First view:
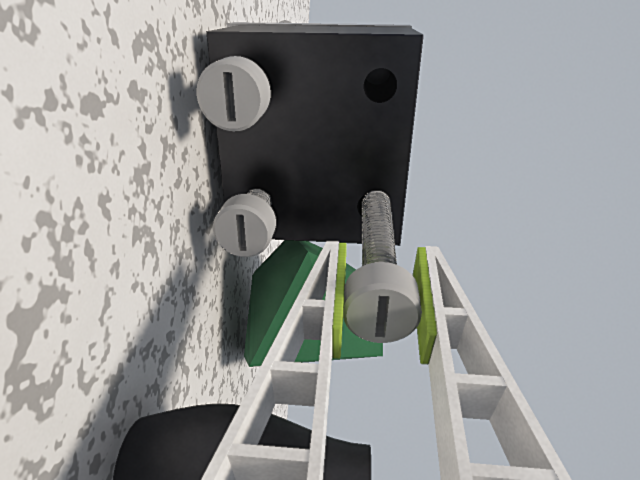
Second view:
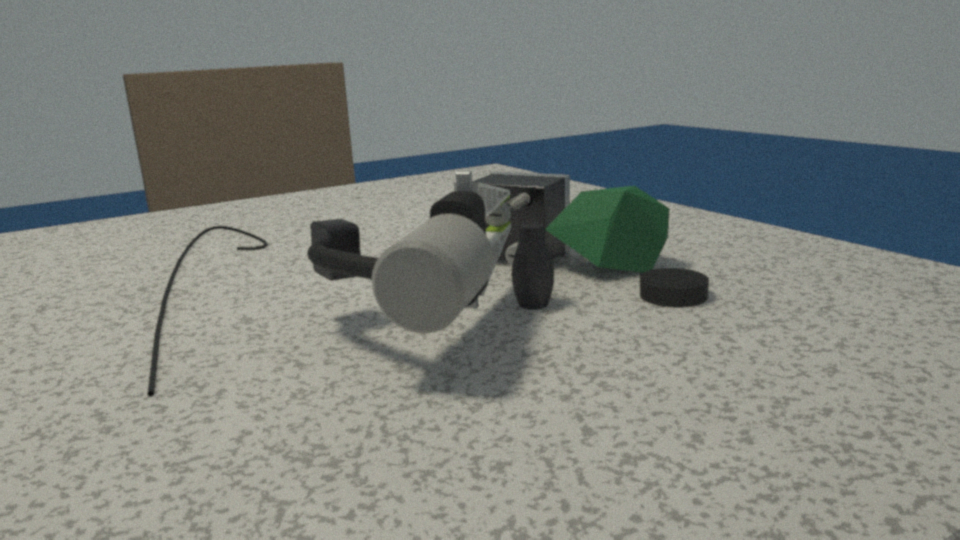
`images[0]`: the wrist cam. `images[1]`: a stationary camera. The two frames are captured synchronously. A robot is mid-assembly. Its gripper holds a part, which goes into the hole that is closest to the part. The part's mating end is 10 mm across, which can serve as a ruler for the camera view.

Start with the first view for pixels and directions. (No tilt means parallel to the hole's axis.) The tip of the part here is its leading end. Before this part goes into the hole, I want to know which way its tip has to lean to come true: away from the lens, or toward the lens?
Away from the lens
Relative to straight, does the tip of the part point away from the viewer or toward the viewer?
toward
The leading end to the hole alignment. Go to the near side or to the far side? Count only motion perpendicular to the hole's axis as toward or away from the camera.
Far side
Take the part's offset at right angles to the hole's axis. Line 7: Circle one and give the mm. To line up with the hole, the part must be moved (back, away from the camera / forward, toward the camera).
Back, away from the camera, 1.7 mm
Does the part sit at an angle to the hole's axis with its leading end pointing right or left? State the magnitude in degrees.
0°
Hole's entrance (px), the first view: (371, 206)
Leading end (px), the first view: (376, 202)
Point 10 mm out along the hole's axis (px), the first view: (372, 218)
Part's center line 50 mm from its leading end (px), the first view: (380, 289)
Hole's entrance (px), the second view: (527, 200)
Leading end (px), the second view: (524, 198)
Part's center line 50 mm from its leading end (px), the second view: (500, 211)
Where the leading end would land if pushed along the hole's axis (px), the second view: (525, 198)
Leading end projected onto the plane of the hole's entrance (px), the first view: (376, 202)
